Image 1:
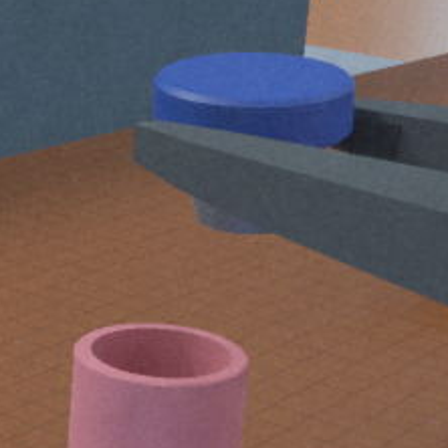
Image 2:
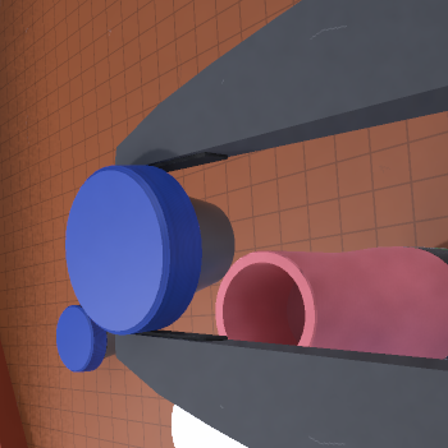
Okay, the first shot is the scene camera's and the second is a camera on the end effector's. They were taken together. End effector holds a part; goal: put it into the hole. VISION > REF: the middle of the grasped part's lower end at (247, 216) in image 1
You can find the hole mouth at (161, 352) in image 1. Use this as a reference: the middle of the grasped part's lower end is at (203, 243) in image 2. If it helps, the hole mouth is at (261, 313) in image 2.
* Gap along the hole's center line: 24.8 mm

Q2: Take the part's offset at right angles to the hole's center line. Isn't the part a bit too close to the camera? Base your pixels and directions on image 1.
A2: No

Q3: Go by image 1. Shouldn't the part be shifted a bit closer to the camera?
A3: Yes
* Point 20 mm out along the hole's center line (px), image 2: (204, 315)
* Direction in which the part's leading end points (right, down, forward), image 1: [0.02, 0.92, 0.40]

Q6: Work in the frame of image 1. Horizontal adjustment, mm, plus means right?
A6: -14.0 mm

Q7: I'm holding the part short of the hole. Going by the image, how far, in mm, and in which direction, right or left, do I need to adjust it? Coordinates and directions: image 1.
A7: 14.0 mm, left
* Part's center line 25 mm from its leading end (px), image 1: (253, 88)

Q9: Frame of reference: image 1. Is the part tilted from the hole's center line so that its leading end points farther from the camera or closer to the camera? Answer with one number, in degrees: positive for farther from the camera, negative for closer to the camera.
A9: +4.1

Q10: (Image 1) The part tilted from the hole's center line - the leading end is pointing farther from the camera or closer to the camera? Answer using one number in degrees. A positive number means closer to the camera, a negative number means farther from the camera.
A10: -4.1
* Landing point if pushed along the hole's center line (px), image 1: (235, 339)
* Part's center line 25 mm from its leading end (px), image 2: (118, 250)
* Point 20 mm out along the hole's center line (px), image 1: (169, 251)

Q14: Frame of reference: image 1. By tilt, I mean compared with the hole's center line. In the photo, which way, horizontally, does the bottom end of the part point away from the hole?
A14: Right
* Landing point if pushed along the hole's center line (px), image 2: (275, 246)
